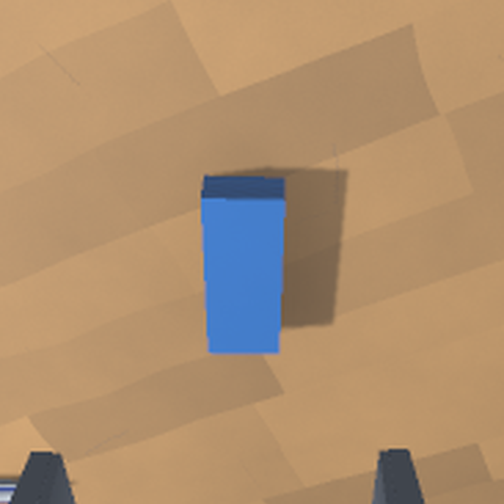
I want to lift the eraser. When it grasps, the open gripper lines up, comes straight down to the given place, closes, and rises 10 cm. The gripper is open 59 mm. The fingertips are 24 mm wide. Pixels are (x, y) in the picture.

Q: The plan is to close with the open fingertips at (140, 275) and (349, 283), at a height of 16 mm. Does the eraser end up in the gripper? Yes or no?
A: No
